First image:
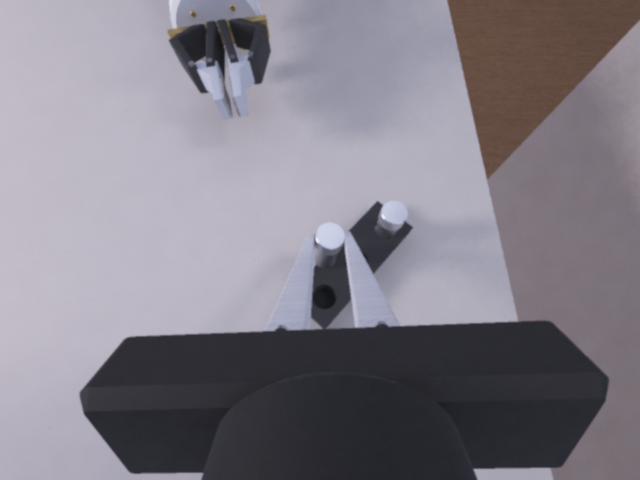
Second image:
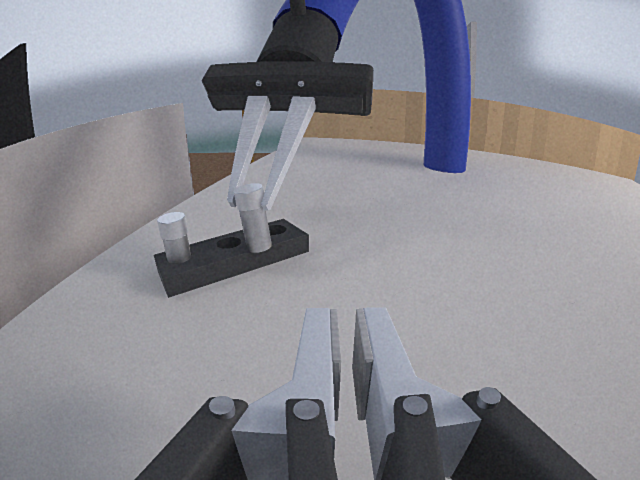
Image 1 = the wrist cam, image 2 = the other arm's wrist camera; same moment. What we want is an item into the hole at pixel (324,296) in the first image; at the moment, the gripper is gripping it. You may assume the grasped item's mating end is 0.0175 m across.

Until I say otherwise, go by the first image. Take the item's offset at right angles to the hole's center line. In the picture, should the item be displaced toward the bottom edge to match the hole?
Yes
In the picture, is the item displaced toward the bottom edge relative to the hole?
No
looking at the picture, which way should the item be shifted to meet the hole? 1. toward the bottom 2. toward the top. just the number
1
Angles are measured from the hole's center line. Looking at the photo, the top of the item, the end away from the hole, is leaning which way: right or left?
right
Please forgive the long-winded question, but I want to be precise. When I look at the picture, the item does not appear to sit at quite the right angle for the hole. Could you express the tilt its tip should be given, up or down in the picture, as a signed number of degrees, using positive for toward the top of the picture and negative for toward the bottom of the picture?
+2°
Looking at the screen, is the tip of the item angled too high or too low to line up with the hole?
Too low
